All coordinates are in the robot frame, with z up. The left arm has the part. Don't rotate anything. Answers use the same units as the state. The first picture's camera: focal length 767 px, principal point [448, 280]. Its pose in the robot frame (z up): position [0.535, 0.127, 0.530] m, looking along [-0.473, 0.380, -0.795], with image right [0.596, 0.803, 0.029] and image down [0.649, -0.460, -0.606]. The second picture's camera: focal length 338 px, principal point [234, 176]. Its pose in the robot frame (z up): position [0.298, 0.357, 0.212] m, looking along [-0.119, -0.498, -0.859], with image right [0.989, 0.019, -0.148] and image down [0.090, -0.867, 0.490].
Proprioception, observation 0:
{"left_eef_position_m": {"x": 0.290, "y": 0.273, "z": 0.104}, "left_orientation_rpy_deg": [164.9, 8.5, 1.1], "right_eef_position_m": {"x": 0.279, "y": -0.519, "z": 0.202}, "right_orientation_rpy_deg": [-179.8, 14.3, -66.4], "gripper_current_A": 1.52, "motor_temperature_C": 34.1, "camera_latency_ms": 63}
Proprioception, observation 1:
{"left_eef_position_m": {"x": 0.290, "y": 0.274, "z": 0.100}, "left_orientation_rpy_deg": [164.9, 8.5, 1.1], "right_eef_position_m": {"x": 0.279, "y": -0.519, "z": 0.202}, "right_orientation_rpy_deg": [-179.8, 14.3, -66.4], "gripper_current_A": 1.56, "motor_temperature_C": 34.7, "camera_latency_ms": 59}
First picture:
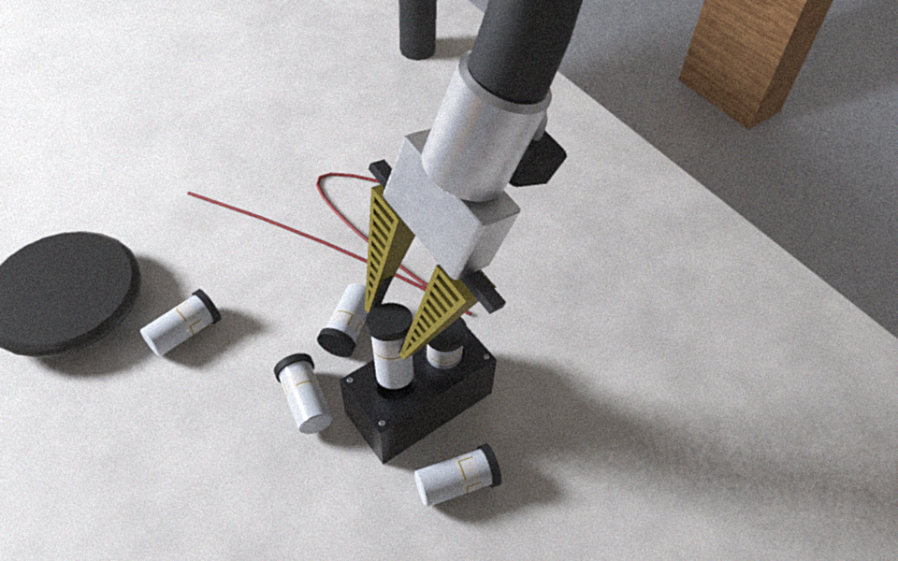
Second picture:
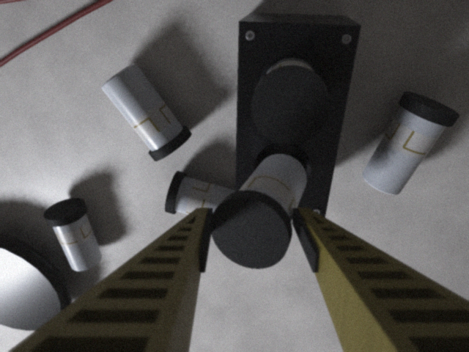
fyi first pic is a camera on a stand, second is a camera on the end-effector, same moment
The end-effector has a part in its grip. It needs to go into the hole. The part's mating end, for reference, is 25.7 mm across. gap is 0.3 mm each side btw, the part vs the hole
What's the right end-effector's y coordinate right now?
-0.519 m
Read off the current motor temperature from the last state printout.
34.7 C
